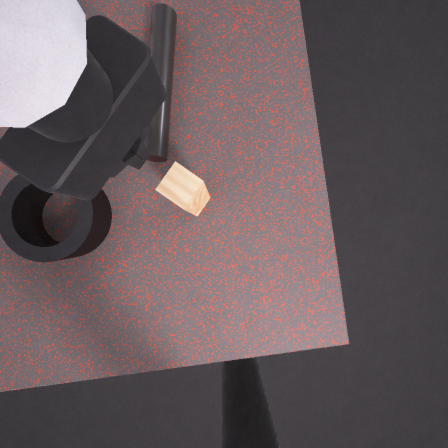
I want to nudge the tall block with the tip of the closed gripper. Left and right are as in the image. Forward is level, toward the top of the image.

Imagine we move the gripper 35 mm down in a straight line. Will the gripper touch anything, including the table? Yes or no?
No
